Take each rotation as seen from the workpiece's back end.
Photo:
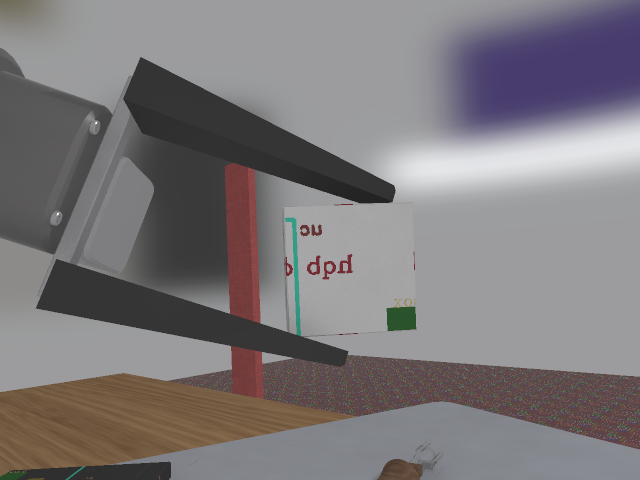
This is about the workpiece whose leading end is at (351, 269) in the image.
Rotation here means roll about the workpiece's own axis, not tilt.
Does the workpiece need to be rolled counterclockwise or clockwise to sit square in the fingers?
Counterclockwise
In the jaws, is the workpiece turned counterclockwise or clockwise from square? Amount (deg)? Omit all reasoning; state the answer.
20.8 degrees clockwise
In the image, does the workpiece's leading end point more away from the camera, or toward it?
Toward
